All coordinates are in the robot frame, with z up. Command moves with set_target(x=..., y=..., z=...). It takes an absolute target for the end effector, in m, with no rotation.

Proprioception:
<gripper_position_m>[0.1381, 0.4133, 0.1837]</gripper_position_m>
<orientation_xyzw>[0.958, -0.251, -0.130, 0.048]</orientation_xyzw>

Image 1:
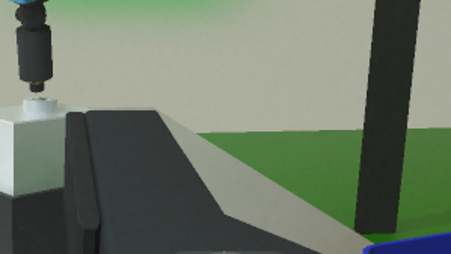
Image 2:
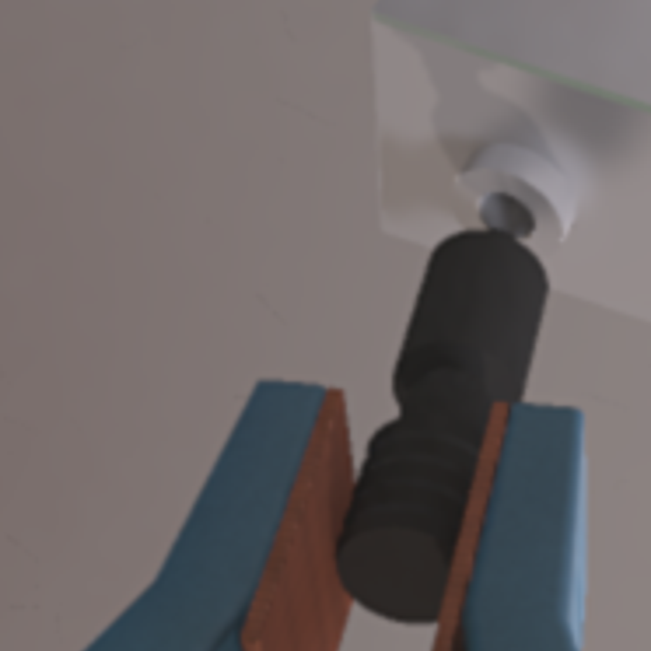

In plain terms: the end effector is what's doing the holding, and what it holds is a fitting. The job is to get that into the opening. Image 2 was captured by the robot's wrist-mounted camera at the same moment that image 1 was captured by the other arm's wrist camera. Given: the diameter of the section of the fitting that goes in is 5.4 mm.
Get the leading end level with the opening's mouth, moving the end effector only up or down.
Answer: set_target(x=0.1381, y=0.4133, z=0.1805)
